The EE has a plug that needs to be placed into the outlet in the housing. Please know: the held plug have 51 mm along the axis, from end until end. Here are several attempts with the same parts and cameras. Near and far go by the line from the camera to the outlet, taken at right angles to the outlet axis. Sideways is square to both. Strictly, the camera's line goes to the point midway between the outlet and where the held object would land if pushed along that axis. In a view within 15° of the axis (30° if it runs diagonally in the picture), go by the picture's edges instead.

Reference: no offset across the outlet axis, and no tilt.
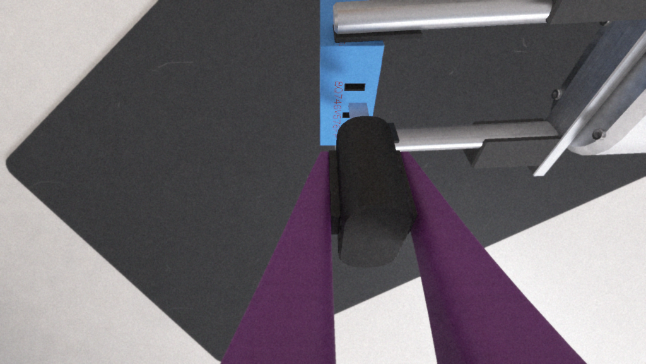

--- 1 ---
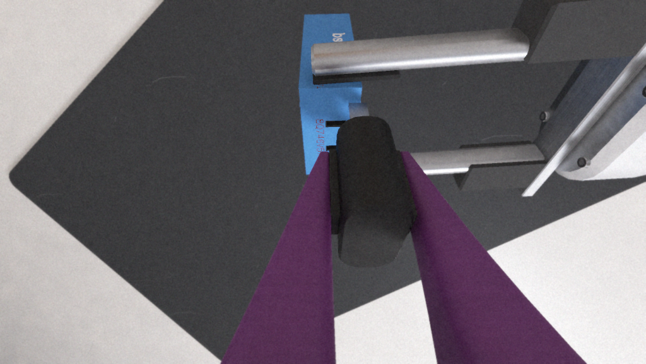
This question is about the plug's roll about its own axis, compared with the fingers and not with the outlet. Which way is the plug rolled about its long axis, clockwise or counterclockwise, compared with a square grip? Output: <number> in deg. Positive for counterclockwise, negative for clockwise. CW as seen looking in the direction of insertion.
0.0

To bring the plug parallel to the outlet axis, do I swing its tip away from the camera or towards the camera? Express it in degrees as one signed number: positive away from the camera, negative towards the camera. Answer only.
-1.6
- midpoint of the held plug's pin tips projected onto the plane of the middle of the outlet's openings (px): [355, 116]
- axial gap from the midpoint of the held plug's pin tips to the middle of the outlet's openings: 1.3 mm

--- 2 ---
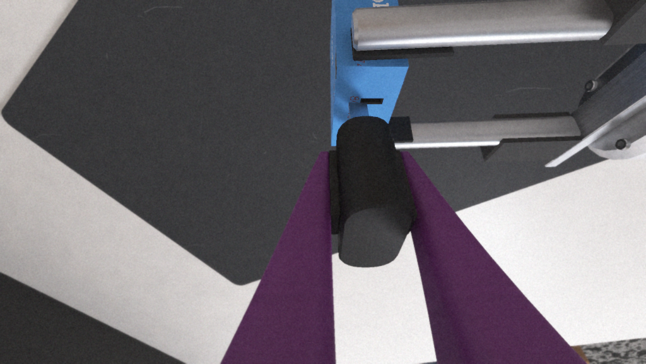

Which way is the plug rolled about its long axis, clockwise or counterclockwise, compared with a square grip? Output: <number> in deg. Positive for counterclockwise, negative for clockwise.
0.0

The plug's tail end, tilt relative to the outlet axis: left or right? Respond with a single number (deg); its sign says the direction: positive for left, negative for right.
-3.4

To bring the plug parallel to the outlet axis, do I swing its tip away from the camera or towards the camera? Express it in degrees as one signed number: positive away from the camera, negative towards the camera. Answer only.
-15.8
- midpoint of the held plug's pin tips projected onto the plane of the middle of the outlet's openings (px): [355, 114]
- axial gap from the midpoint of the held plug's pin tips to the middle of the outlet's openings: 2.1 mm

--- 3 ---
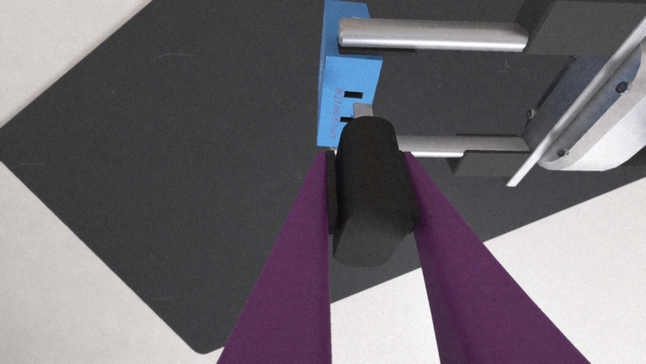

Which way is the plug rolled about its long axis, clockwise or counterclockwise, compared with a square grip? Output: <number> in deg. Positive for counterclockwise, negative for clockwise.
-6.9

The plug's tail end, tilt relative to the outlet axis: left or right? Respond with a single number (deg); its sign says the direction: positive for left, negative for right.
+1.2

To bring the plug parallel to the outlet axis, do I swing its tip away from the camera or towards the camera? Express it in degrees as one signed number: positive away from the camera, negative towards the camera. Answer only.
-0.3
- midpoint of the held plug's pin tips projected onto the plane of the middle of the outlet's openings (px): [354, 92]
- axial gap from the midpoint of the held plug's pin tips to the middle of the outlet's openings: 18.2 mm

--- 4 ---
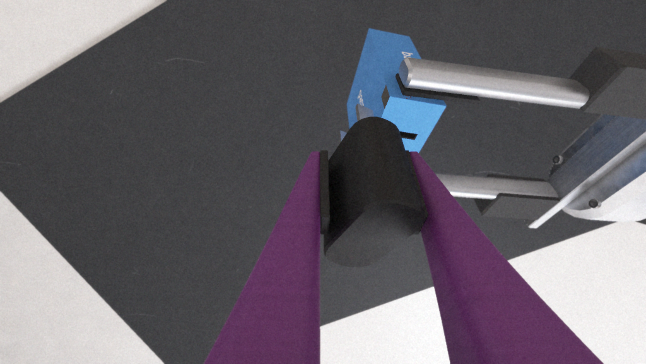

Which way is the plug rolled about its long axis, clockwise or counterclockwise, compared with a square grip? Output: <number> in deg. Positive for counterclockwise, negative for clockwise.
-25.4

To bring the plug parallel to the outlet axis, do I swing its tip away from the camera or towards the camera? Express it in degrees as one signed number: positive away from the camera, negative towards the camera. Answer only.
-1.5
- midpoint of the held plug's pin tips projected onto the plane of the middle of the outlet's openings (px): [354, 118]
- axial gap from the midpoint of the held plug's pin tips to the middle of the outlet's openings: 1.9 mm

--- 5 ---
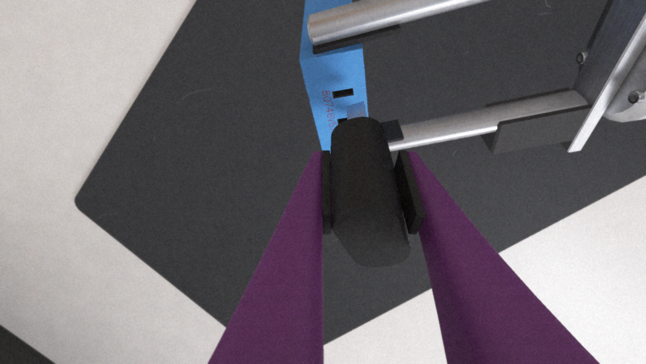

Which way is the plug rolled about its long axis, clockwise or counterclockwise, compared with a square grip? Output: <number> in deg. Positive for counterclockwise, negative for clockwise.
+21.2

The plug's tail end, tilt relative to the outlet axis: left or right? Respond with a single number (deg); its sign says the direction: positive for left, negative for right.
+1.7

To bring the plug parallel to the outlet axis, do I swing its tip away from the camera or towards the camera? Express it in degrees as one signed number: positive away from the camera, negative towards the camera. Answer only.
0.0
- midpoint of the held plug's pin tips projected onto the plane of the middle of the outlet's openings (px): [358, 105]
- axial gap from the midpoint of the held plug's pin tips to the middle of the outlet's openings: 8.5 mm

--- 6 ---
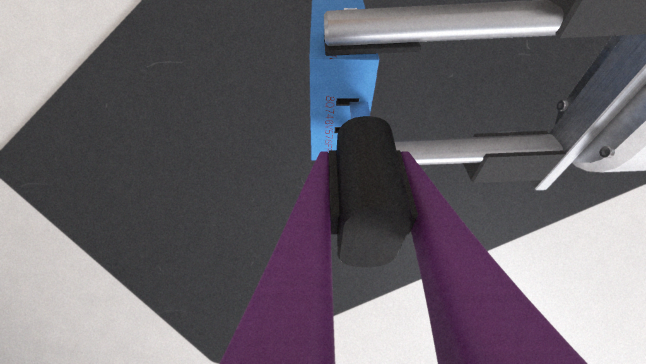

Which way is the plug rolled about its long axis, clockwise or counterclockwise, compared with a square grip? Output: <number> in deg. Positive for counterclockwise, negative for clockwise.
0.0

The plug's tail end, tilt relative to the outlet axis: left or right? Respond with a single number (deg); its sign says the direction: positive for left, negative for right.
+0.6

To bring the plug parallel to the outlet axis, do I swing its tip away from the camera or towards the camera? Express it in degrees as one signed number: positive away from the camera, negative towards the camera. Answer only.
-0.4
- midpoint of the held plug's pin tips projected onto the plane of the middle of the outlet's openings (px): [356, 117]
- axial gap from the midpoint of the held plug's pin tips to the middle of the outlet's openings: 0.2 mm

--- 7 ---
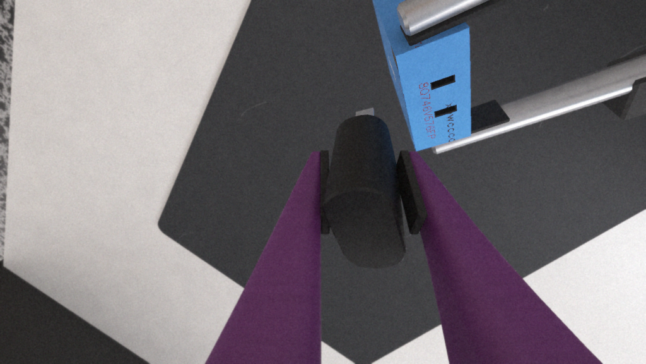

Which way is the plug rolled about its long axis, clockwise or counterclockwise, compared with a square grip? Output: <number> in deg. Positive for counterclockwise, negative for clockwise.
+19.8

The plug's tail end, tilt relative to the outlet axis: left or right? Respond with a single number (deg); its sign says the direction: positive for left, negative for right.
+4.1

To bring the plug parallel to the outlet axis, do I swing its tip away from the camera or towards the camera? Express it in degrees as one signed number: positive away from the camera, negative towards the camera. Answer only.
-10.8
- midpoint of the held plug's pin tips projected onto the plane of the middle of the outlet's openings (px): [368, 121]
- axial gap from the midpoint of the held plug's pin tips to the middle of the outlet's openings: 2.6 mm
